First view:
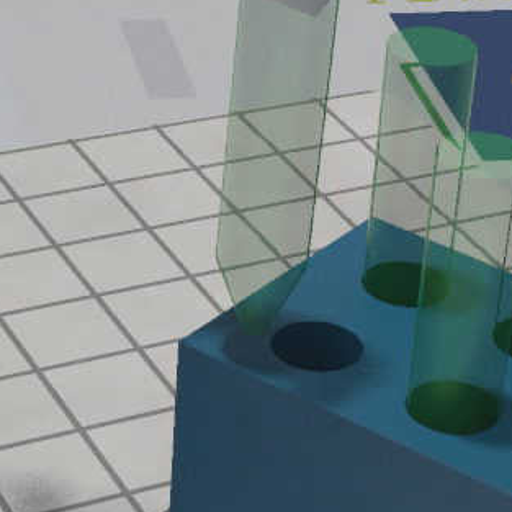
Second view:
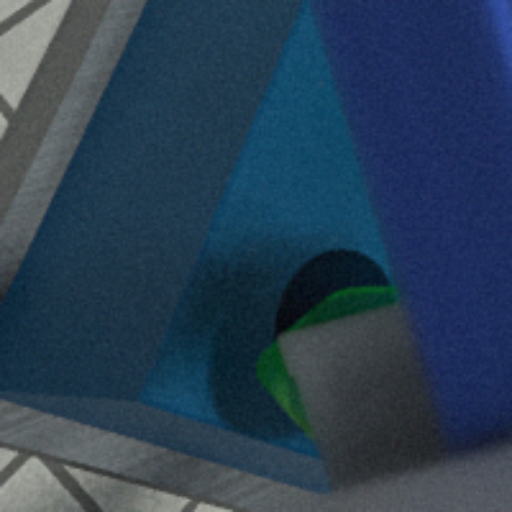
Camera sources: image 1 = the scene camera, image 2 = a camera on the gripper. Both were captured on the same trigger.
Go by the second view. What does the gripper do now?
Shift the grasped sample tube 7 mm up in the image and 13 mm away from the camera. Then push it straight in.
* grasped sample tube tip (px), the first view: (254, 329)
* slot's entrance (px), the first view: (316, 345)
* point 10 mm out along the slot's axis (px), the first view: (320, 309)
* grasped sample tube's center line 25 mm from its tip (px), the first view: (264, 234)
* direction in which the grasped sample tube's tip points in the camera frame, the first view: [-0.11, 0.86, 0.50]
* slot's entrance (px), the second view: (337, 321)
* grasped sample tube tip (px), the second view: (271, 366)
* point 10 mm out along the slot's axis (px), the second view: (377, 321)
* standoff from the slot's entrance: 5 mm
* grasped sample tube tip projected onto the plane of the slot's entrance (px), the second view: (254, 365)
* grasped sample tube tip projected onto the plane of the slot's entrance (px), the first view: (253, 346)
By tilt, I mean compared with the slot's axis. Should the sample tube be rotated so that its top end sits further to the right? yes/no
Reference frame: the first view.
no
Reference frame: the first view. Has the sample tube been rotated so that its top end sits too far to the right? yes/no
yes
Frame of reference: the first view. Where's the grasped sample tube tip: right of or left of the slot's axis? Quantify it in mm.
15 mm left
